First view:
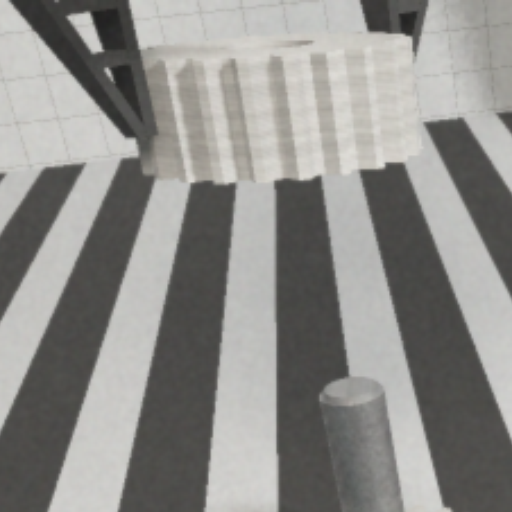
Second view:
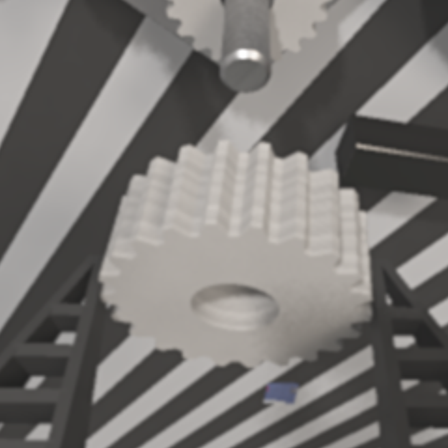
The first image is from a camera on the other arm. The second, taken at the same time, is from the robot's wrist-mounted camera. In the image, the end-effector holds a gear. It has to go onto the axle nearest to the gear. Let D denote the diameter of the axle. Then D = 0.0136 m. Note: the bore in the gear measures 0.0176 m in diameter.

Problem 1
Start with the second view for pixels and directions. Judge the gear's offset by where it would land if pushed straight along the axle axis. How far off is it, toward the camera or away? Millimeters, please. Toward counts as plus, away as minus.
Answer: -8.3 mm
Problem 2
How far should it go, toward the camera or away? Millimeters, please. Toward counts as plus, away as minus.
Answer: +8.3 mm
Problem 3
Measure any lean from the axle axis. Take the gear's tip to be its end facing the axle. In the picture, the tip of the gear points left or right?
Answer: right
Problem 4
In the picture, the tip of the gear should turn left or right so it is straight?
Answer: left
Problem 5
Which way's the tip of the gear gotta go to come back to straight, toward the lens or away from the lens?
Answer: Away
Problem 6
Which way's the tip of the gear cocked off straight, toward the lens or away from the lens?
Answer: Toward
